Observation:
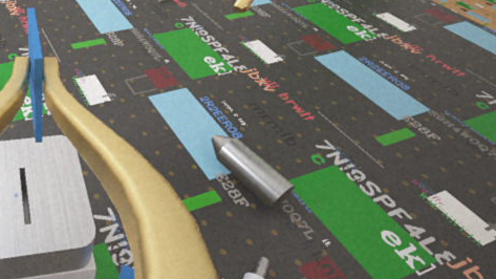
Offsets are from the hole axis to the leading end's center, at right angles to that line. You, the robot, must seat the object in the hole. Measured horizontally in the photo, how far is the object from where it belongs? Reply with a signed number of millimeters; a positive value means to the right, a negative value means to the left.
+5 mm
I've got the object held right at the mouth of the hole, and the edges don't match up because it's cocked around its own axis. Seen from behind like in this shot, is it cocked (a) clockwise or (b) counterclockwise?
a
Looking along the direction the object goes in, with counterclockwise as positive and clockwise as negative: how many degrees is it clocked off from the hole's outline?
-2°
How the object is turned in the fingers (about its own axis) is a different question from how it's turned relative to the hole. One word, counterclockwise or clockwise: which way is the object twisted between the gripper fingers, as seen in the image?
counterclockwise
